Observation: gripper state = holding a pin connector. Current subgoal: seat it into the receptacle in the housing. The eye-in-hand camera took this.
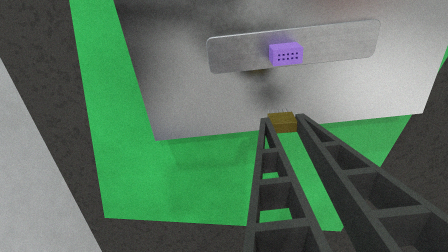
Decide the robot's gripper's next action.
Tilt the pin connector's back end 4 degrees to the right and 3 degrees toward the bottom of the picture, pivoting on its leading end. Move the pin connector 5 mm to the right and 29 mm toward the top of the picture. Then guide it straight in.

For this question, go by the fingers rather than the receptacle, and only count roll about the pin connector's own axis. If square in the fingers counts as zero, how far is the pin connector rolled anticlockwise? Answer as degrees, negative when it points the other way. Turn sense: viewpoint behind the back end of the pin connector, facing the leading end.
0

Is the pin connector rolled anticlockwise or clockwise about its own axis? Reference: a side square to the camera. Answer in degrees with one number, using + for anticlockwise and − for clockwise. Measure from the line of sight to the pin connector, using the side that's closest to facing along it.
-19

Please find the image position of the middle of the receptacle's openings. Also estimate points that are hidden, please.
[288, 56]

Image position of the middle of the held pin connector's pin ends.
[277, 111]

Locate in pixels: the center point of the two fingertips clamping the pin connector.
[281, 122]

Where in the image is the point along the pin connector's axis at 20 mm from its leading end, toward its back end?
[283, 127]

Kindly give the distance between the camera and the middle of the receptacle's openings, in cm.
15.2 cm

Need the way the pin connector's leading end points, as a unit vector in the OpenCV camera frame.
[0.02, -0.47, 0.88]

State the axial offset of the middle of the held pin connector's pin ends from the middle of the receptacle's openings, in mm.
11 mm

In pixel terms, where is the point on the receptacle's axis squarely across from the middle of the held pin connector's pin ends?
[293, 62]
